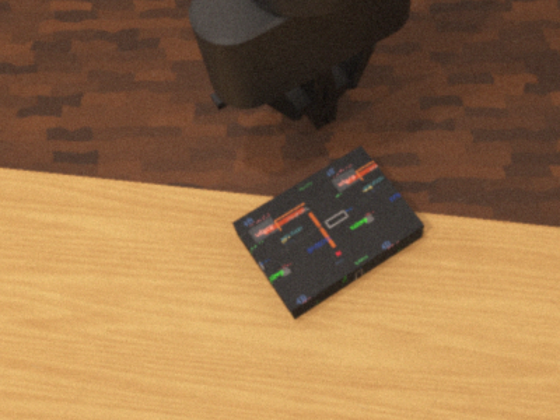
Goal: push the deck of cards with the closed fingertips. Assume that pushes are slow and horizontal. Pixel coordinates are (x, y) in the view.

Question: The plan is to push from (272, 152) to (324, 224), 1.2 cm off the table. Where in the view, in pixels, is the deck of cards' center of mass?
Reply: (328, 230)

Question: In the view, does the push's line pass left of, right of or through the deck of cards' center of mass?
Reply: Through it

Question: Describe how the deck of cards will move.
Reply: It slides along with almost no turn.
